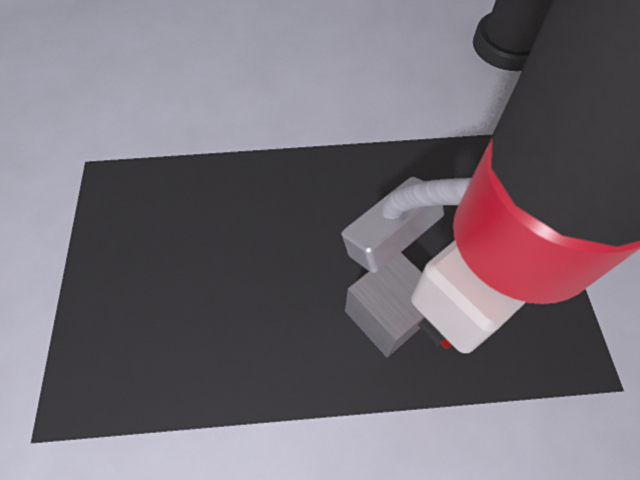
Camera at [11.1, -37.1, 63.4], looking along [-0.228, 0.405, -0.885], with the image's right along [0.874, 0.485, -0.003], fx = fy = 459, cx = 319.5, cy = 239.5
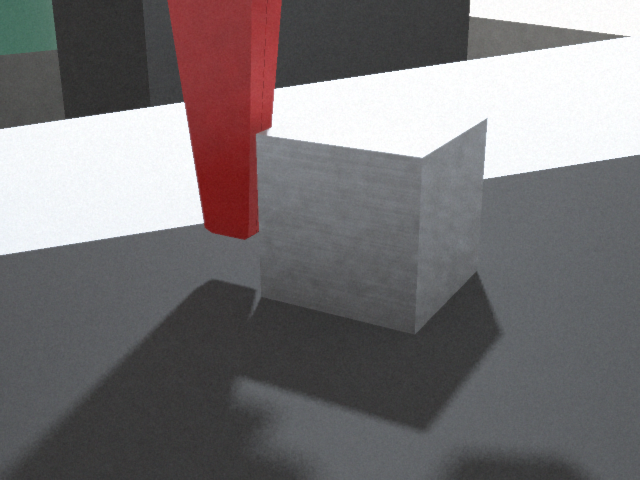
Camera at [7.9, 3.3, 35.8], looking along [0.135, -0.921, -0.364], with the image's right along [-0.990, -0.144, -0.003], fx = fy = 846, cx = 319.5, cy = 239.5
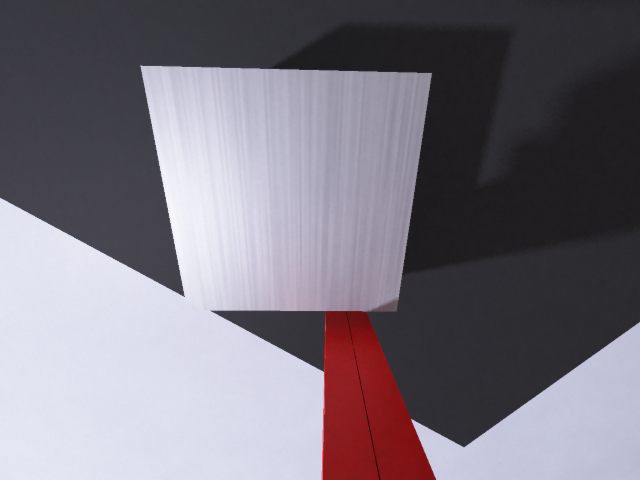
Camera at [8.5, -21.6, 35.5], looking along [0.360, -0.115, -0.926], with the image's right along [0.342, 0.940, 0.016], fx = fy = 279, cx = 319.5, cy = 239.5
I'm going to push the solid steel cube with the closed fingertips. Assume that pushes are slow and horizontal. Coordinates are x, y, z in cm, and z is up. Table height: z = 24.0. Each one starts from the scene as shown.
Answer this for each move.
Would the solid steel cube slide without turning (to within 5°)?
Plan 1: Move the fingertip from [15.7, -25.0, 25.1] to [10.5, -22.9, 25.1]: Yes
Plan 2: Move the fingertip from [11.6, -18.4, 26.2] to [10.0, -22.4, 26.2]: Yes
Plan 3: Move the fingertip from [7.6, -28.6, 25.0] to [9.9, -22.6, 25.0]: Yes
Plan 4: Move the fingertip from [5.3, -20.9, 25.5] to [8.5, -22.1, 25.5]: Yes
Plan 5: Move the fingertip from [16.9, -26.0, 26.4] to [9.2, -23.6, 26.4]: No
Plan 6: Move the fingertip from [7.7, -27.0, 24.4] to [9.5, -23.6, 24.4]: Yes
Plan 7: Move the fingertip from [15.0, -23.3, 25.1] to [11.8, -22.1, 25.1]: No
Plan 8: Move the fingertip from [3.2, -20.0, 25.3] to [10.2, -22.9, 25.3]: Yes
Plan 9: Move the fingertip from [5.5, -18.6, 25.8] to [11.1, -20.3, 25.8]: No
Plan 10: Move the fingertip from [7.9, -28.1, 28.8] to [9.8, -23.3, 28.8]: Yes
